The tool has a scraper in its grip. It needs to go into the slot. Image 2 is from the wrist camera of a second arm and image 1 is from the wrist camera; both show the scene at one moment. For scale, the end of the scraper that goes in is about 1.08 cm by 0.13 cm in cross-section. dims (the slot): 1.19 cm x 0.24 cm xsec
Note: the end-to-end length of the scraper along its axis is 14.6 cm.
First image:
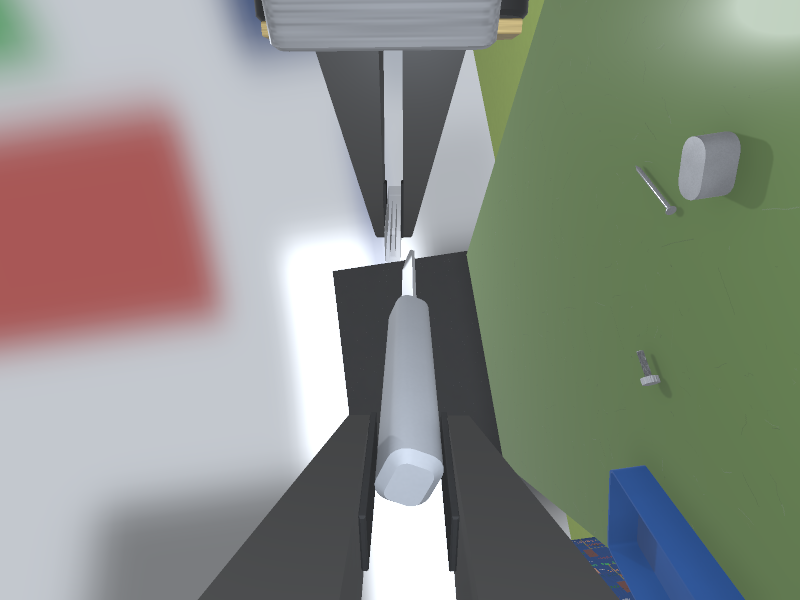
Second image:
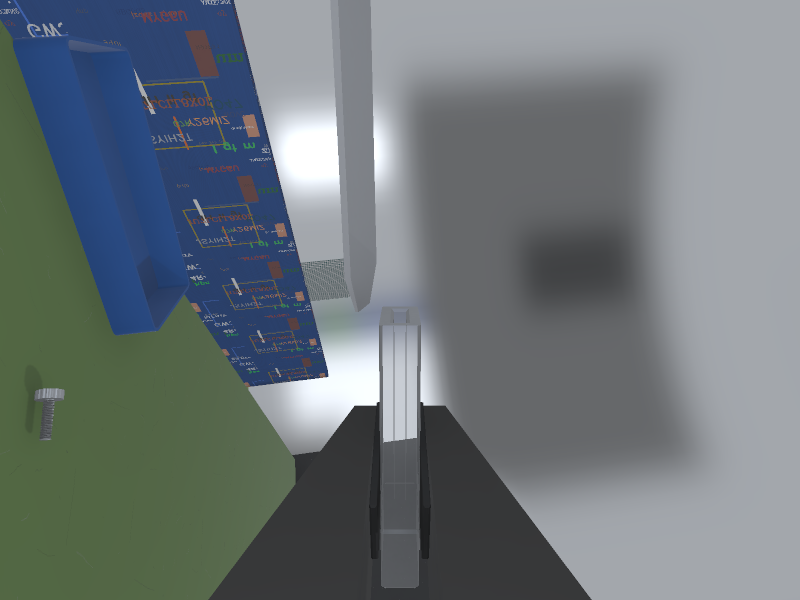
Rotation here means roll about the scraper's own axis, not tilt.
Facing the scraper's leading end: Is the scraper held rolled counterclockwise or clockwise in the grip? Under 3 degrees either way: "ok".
Counterclockwise

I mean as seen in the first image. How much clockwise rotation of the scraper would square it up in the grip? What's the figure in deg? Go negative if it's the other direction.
-24

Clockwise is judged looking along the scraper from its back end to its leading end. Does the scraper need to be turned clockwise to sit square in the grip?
No
